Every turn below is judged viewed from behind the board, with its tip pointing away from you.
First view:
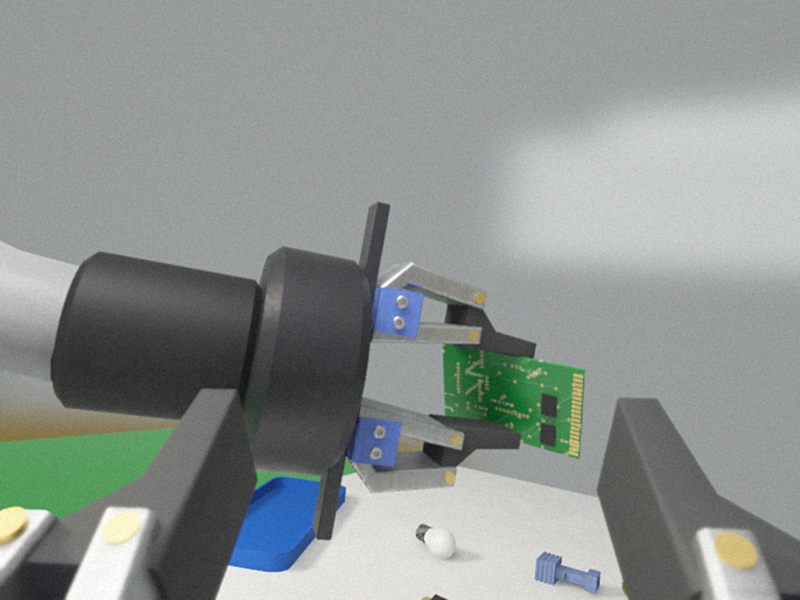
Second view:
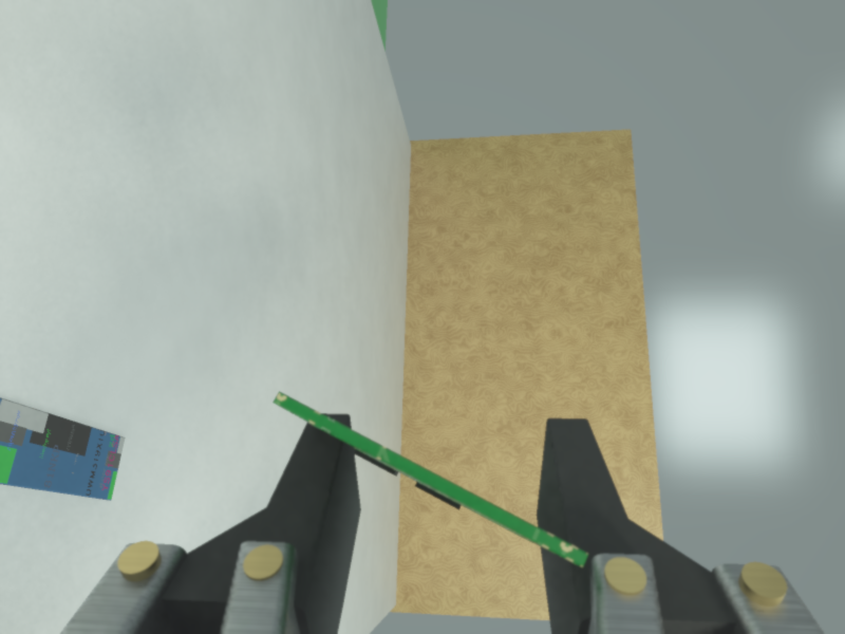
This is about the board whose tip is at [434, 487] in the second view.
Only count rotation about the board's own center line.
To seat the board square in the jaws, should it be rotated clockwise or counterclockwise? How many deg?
26° counterclockwise
